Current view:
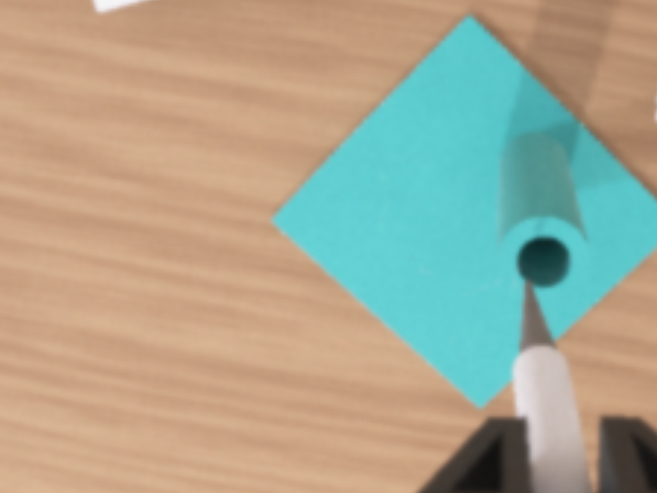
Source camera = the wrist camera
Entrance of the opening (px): (544, 262)
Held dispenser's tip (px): (527, 284)
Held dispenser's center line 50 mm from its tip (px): (549, 428)
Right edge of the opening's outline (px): (571, 259)
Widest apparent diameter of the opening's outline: 56 px
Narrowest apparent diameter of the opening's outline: 52 px
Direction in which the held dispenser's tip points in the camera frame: [-0.03, -0.36, 0.93]
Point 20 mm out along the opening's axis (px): (548, 304)
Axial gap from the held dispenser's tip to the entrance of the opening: 7 mm
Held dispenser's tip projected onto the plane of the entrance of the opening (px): (526, 269)
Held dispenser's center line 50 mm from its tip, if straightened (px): (536, 424)
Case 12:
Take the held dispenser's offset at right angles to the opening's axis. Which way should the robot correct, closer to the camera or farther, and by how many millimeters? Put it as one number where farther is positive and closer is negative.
-1 mm
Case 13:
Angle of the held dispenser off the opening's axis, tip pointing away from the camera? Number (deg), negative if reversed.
-1
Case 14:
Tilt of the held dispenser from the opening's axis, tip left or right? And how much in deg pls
Left, 2°
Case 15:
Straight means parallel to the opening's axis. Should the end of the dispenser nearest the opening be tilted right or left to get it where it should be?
right
